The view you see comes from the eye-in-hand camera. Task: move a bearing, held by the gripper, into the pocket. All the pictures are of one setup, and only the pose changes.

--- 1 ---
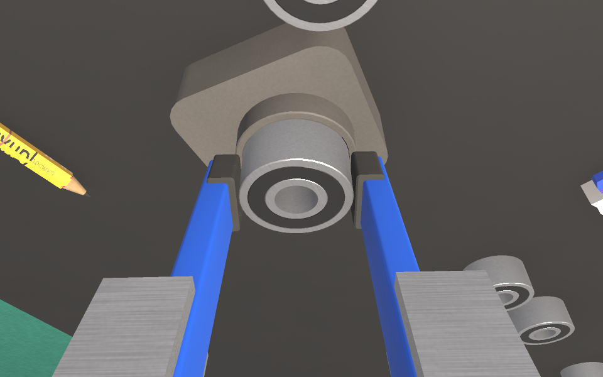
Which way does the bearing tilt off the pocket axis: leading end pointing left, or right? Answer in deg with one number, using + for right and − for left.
0

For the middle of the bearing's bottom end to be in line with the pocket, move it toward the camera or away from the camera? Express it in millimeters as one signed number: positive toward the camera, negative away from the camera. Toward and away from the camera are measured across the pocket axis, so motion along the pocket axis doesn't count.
0.0

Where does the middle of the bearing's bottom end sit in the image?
(295, 160)

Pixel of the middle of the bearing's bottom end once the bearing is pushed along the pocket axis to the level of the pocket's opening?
(295, 159)

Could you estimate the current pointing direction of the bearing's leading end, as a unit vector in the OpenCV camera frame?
[-0.01, -0.75, 0.66]

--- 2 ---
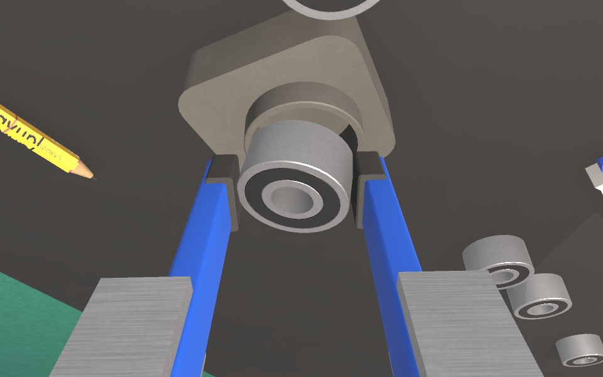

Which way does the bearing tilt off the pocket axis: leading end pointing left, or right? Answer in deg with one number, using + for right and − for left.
+10

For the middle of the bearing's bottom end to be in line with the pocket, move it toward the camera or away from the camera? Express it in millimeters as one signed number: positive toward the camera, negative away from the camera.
+1.8

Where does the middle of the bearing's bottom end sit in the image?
(301, 160)

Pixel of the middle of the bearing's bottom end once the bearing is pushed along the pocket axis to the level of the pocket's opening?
(300, 151)

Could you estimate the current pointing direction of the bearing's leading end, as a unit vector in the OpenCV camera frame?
[0.16, -0.76, 0.62]

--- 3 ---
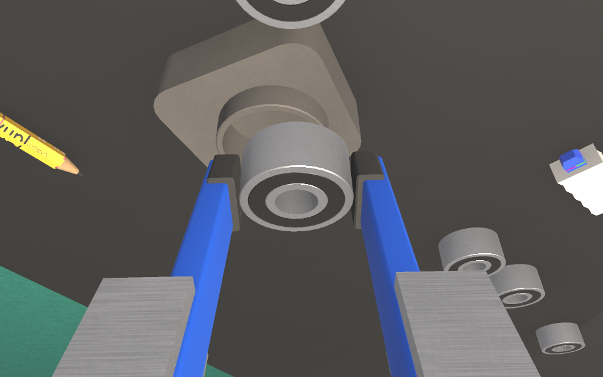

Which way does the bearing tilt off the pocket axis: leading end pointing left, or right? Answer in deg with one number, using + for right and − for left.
-1

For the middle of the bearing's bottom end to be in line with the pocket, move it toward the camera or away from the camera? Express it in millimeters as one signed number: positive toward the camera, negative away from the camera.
-5.8

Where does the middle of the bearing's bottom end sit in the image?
(295, 159)

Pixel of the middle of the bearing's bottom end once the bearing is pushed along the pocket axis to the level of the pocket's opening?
(295, 136)

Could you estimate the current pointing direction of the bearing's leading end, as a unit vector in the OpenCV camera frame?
[-0.03, -0.80, 0.59]

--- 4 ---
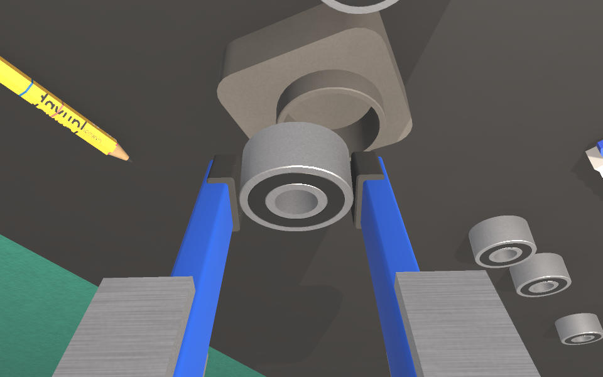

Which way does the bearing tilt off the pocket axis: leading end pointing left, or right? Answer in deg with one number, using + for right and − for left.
0

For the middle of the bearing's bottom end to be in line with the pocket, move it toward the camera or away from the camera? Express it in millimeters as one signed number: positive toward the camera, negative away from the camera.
-6.7

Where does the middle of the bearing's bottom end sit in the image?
(295, 159)

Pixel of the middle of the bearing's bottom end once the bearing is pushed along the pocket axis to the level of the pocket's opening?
(295, 118)

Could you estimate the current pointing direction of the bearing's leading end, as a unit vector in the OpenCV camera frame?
[-0.01, -0.81, 0.59]

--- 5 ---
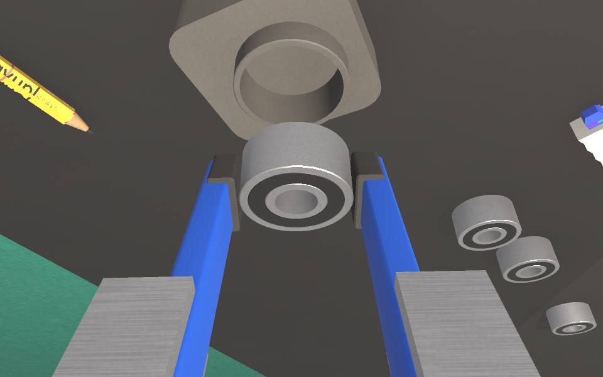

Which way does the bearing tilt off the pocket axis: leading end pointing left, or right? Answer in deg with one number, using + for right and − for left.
0

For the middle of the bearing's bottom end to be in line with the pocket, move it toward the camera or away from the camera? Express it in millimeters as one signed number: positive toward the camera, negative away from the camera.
+9.4

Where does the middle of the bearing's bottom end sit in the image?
(295, 159)

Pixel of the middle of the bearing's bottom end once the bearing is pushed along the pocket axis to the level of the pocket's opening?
(295, 110)

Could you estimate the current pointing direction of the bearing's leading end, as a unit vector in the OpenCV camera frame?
[-0.01, -0.81, 0.59]

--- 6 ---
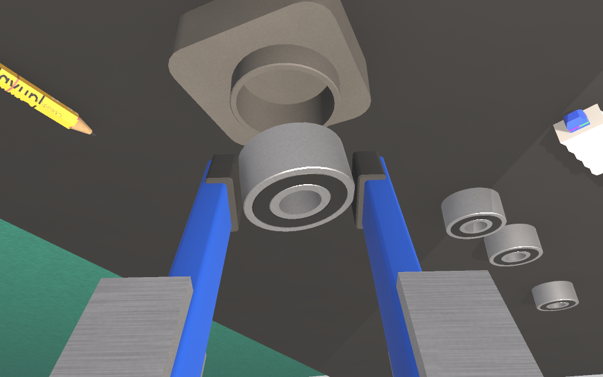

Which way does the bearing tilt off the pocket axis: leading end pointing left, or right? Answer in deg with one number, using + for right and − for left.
-9

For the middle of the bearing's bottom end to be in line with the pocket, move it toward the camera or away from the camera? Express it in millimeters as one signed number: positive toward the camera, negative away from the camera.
-1.9

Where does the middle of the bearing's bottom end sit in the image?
(291, 159)

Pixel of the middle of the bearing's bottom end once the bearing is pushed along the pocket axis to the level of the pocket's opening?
(290, 102)

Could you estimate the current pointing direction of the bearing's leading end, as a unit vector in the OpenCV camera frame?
[-0.18, -0.81, 0.56]

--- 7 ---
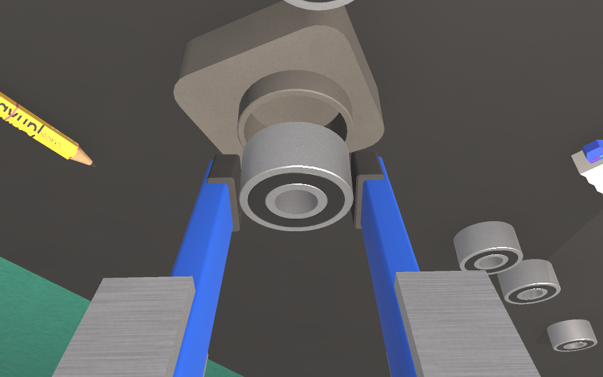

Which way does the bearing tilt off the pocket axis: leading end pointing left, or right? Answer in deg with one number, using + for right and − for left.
0

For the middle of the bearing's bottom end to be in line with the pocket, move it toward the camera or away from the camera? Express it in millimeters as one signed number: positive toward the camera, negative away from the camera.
0.0

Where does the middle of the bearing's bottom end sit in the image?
(295, 159)

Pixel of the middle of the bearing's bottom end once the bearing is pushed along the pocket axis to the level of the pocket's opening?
(295, 134)

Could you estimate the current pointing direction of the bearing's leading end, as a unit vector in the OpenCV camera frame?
[-0.01, -0.81, 0.59]

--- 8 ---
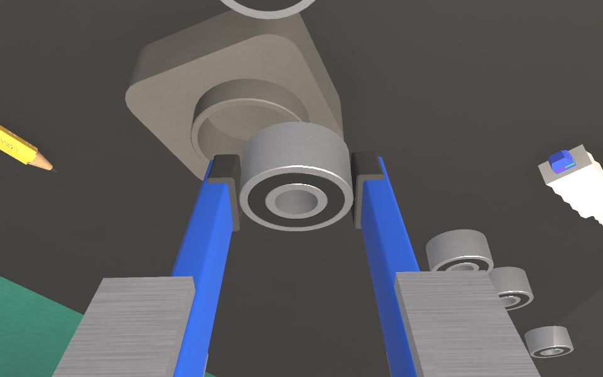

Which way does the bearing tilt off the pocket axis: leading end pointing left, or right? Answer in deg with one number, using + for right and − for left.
0

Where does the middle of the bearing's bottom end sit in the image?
(295, 159)

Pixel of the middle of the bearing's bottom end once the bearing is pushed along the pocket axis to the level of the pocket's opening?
(295, 143)

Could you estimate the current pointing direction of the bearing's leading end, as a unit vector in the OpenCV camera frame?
[-0.01, -0.81, 0.59]
